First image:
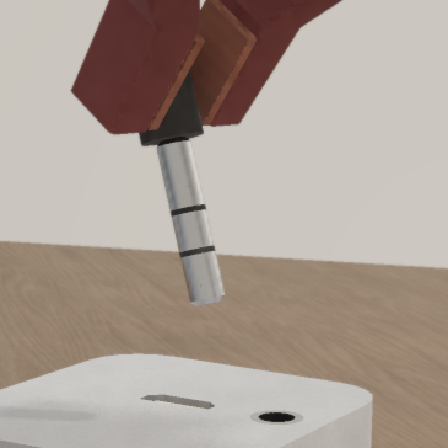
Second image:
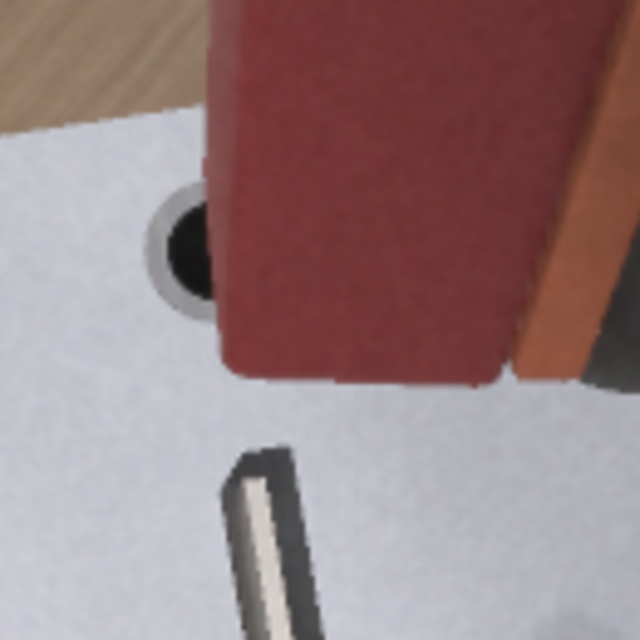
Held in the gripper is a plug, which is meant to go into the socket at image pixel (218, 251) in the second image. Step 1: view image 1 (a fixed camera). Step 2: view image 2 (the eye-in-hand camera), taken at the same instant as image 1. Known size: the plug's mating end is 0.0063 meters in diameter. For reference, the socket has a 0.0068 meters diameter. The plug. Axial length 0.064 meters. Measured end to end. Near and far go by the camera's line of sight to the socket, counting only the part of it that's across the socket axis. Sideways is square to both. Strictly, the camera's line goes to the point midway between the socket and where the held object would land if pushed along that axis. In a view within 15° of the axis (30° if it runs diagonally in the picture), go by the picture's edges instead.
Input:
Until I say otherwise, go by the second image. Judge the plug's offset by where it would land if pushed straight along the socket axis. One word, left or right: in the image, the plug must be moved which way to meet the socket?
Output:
left

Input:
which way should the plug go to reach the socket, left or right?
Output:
left

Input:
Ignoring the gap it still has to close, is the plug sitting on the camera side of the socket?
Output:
Yes

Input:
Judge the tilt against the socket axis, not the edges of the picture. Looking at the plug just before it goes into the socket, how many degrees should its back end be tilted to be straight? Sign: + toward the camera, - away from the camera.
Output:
-16.3°

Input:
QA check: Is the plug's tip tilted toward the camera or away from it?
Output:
The tip is tilted 16.3° away from the camera.
